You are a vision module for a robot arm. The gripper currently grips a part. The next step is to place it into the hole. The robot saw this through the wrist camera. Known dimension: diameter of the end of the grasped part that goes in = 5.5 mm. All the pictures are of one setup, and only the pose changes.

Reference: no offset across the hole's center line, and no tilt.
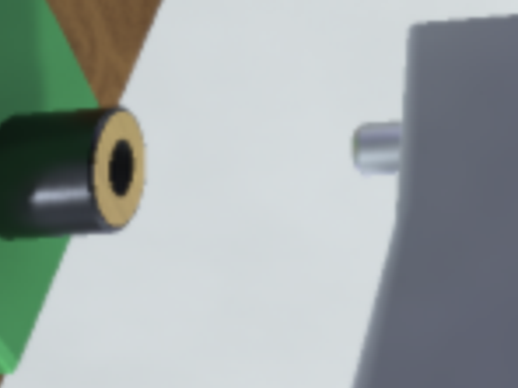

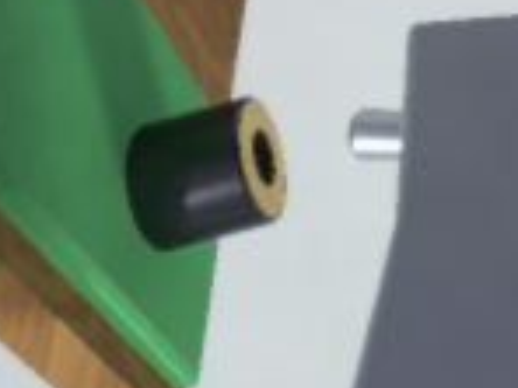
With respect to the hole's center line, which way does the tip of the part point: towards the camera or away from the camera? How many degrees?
3.5° away
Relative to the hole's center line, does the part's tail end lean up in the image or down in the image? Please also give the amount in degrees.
15.9° down
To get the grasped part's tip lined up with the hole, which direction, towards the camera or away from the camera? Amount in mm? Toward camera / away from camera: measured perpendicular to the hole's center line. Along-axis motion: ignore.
5 mm towards
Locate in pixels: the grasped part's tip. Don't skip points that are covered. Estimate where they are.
(353, 133)
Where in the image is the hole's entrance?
(263, 157)
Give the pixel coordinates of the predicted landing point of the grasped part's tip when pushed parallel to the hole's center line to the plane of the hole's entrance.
(279, 154)
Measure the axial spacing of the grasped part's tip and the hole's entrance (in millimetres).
9

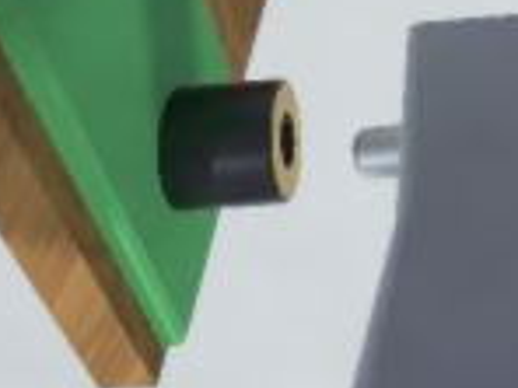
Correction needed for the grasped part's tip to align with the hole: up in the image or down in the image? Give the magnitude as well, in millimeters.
2 mm up
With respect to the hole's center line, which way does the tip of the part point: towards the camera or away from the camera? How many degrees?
1.8° away
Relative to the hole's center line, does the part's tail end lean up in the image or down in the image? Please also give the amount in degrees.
1.4° up
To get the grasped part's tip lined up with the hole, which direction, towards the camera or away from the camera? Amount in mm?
0 mm
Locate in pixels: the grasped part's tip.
(356, 154)
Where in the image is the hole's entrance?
(287, 139)
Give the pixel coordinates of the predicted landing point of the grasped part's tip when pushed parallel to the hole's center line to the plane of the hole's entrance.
(286, 159)
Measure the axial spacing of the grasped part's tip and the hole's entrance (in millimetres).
8

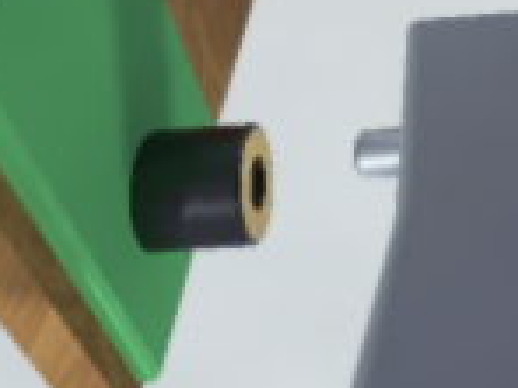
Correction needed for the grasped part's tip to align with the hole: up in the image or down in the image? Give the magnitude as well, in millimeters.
2 mm down
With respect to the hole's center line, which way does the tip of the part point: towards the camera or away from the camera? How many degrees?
6.3° away
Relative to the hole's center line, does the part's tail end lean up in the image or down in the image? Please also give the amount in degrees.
1.8° up
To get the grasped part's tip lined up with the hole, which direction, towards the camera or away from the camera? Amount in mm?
3 mm away
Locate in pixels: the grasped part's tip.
(358, 156)
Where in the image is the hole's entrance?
(257, 183)
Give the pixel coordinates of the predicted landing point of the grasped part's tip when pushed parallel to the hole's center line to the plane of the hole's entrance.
(249, 164)
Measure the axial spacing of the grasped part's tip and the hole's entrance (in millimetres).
12

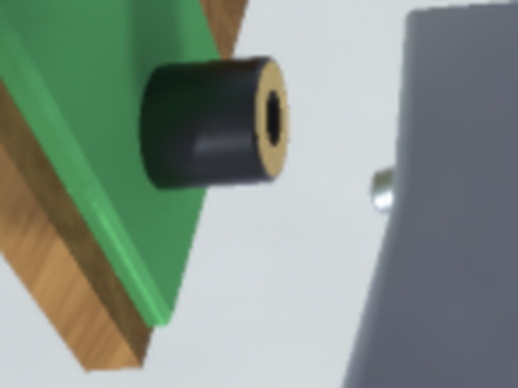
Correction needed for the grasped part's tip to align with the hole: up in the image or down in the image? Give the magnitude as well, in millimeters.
9 mm up
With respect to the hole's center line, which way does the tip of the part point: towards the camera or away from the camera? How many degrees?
15.0° away
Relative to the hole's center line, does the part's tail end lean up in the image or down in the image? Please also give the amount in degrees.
15.2° up
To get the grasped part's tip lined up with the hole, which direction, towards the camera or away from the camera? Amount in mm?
7 mm towards
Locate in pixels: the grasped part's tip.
(377, 197)
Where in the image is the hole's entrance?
(273, 117)
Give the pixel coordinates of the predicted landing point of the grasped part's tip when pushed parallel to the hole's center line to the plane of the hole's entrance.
(292, 203)
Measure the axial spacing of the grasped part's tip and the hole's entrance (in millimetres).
10

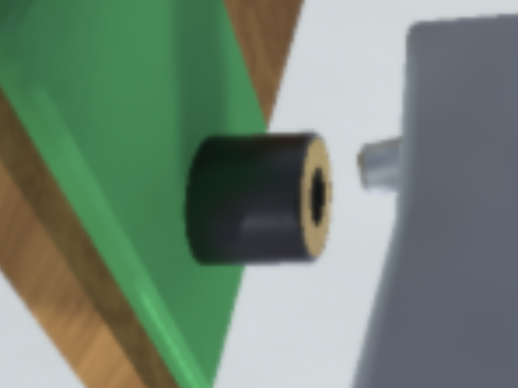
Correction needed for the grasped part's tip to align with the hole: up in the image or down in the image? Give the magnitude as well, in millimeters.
2 mm down
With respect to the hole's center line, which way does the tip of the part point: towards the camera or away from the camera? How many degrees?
2.2° towards
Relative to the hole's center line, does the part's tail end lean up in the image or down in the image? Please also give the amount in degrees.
9.5° up
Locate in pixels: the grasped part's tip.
(361, 171)
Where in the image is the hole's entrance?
(317, 196)
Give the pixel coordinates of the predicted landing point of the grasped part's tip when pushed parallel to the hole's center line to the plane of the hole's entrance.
(316, 172)
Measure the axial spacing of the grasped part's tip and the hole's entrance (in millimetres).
5

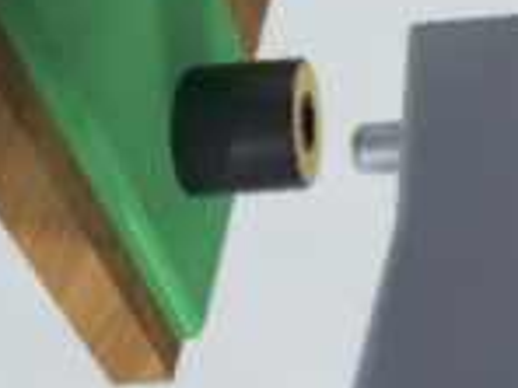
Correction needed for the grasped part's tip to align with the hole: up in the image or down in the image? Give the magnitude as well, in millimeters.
3 mm up
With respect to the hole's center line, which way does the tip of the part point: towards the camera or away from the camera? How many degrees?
0.0°
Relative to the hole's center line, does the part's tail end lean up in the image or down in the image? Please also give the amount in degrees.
0.0°
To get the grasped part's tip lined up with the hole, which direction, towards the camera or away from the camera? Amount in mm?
5 mm towards
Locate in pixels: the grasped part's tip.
(355, 150)
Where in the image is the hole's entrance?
(308, 121)
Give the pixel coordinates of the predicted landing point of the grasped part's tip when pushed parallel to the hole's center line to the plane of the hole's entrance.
(319, 152)
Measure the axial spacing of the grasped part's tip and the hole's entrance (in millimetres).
4
